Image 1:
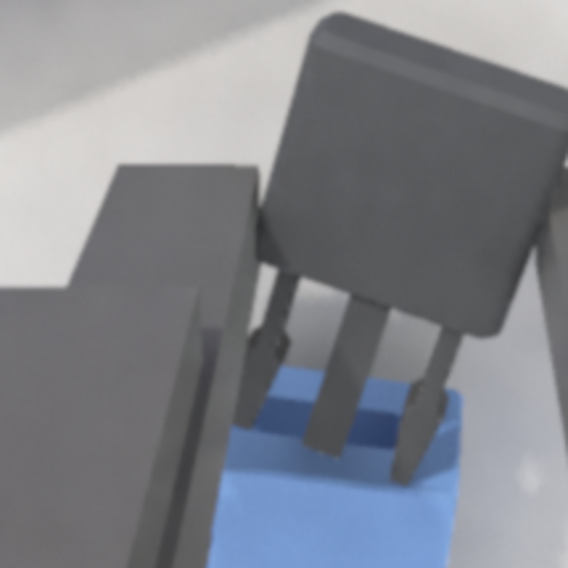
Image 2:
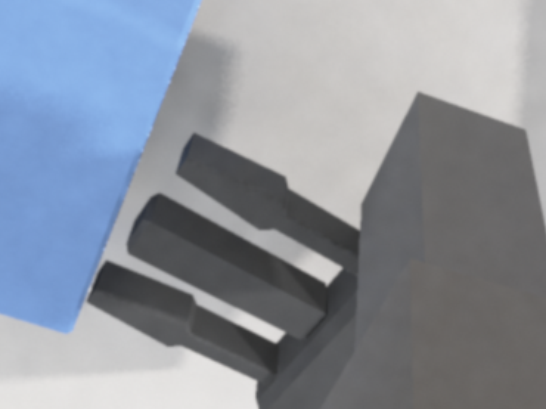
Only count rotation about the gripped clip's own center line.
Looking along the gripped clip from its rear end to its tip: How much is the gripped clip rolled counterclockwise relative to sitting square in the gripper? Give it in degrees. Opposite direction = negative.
-10
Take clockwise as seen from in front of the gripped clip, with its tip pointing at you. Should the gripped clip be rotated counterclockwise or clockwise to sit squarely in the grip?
Clockwise
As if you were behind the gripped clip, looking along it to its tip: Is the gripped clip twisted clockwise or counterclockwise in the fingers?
Clockwise
